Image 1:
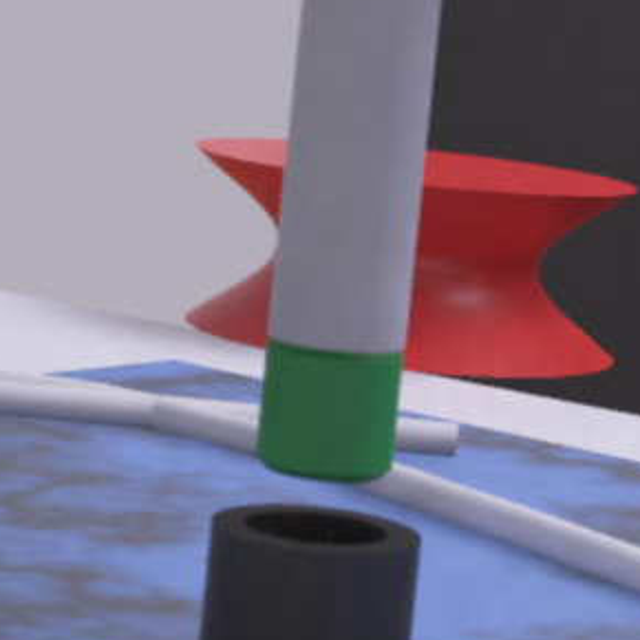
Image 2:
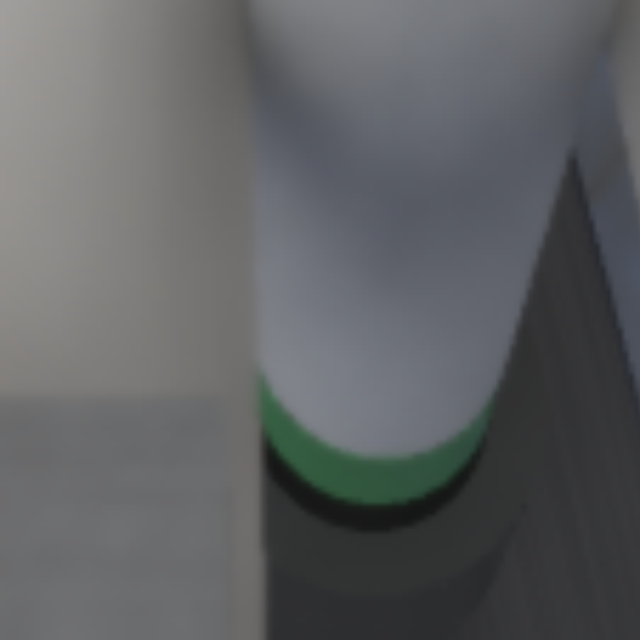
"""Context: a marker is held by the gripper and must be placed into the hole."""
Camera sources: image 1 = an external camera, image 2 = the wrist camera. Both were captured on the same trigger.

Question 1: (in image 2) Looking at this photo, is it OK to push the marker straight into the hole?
Yes. It's lined up and straight, so slide it straight in.
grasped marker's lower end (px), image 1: (322, 470)
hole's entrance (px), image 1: (316, 527)
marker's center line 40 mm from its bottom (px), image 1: (361, 93)
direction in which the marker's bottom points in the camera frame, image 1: [-0.10, 0.99, 0.01]
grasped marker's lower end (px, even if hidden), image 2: (372, 378)
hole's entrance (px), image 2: (368, 400)
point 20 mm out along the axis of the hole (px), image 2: (380, 320)
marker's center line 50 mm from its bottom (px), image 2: (409, 118)
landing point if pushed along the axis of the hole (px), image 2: (368, 400)
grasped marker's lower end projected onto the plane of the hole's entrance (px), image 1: (316, 527)
